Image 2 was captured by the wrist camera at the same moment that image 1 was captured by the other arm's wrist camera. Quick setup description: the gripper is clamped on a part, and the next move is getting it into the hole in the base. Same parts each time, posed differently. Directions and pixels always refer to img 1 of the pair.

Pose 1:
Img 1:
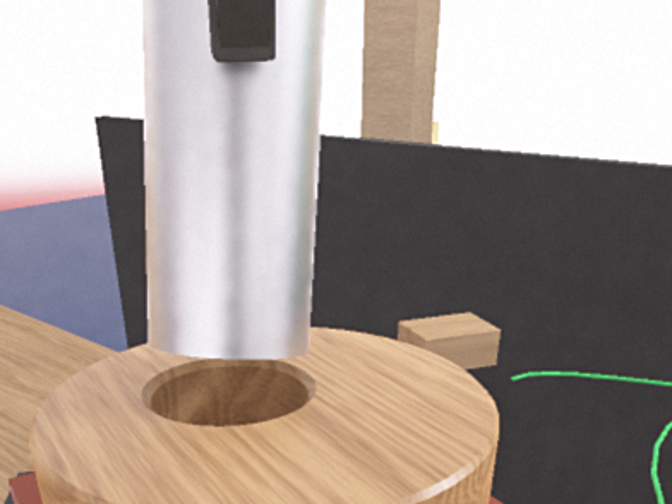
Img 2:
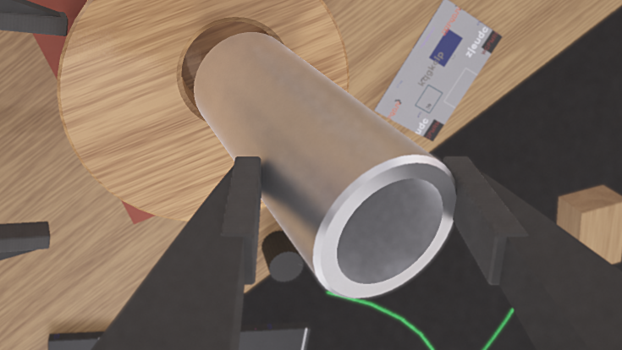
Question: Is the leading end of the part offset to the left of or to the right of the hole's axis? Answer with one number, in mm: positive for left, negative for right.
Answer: -0.7
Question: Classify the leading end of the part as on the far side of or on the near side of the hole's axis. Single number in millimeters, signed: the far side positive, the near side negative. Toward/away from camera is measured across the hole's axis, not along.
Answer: 2.6
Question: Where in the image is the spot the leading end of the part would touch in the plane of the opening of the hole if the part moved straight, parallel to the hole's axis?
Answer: (232, 383)

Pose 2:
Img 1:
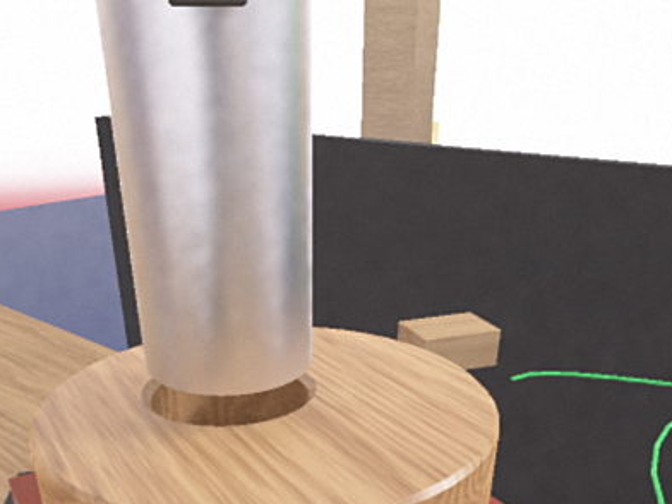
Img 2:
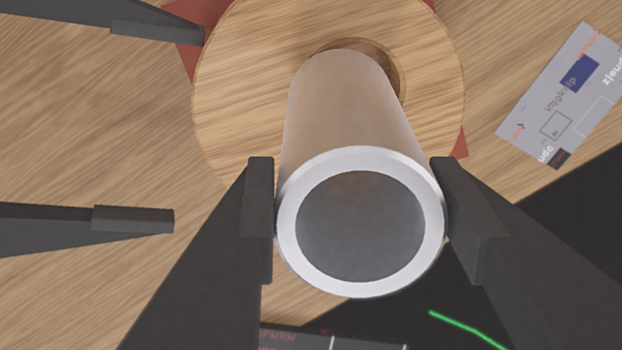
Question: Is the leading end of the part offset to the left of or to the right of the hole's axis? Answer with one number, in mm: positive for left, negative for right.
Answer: -0.5
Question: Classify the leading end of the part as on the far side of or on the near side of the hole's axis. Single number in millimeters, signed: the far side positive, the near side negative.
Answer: -5.8
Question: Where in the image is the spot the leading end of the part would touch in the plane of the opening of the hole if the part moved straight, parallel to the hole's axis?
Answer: (232, 397)
